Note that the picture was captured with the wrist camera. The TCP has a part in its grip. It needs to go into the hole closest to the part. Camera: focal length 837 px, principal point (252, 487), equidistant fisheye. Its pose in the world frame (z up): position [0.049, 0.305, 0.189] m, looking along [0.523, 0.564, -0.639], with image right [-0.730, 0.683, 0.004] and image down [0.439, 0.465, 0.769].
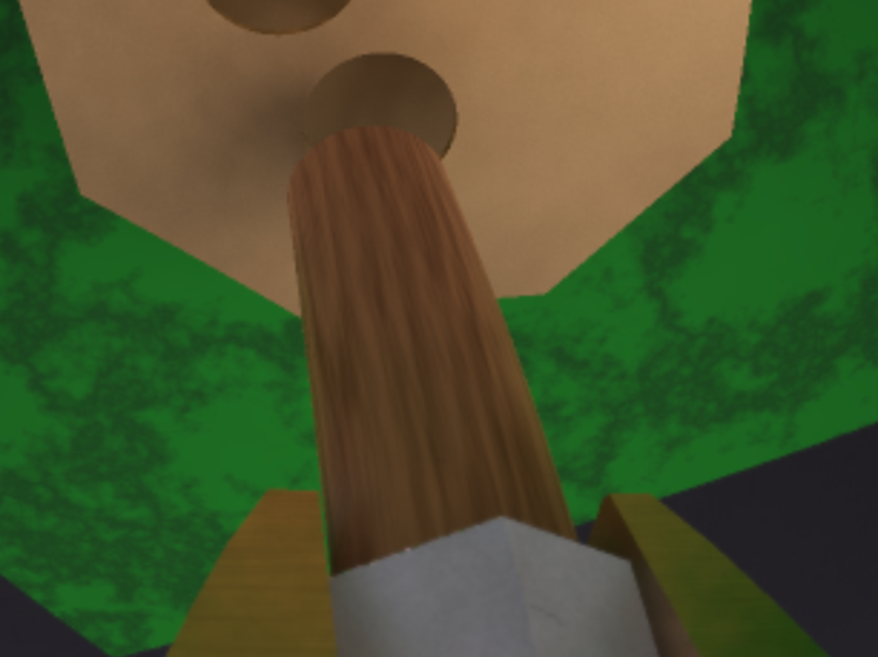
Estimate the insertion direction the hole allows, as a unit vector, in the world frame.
[0.00, 0.00, -1.00]
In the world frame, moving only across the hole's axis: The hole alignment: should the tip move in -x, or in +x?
-x
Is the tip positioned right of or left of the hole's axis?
Left
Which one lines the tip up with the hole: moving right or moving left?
Right
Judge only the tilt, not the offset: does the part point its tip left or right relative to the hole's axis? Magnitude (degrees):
Left, 1°
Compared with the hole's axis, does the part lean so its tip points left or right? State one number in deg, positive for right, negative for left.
-1
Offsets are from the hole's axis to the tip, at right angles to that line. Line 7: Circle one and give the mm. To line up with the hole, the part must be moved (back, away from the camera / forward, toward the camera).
Forward, toward the camera, 3 mm
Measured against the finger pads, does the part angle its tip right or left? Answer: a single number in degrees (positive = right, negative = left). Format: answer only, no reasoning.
-2
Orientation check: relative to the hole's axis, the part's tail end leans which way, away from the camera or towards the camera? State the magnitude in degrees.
Away, 2°
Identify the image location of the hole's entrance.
(380, 123)
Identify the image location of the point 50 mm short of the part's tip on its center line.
(411, 365)
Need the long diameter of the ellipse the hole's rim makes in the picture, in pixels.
155 px
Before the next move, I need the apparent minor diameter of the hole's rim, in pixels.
136 px
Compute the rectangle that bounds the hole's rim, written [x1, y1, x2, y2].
[303, 53, 457, 189]
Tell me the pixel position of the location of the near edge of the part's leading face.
(350, 132)
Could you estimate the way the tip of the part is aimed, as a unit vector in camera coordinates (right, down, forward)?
[-0.04, -0.79, 0.61]
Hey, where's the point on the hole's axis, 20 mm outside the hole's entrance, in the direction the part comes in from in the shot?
(393, 166)
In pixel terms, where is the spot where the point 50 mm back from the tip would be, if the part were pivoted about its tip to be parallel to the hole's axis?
(402, 357)
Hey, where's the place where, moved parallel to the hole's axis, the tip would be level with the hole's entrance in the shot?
(355, 142)
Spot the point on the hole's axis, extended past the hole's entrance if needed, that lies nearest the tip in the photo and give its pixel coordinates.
(394, 170)
